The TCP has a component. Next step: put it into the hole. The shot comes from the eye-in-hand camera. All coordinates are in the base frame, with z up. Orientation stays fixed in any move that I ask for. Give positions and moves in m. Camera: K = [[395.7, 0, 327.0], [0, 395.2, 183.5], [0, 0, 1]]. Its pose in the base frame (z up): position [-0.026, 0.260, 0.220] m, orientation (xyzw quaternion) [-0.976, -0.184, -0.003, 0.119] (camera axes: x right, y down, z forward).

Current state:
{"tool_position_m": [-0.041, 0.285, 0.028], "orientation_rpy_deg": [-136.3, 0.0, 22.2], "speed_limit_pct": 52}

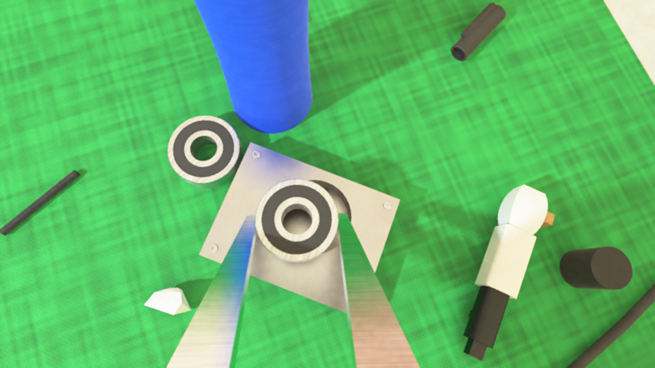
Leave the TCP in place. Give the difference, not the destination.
[0.000, 0.000, 0.000]
